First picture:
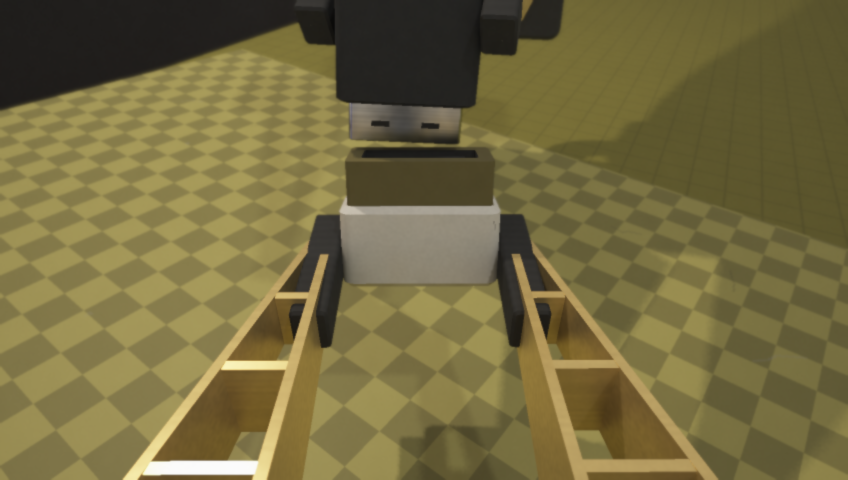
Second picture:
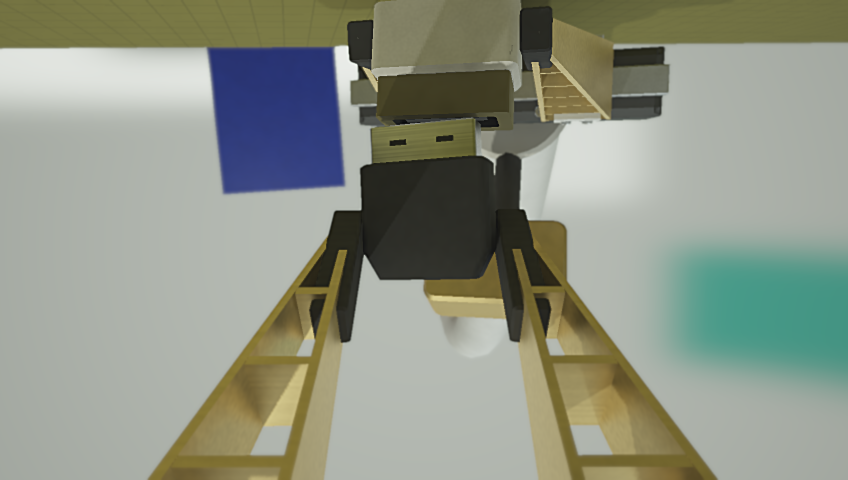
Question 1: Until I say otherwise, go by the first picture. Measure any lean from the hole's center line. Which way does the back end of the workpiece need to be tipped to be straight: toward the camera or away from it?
The back end needs to be tipped away from the camera.

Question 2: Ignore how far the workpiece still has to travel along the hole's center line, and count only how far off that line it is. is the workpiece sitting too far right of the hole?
no

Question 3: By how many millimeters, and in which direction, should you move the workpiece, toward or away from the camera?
6.0 mm toward the camera

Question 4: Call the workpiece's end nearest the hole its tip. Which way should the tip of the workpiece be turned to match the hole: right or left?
Right
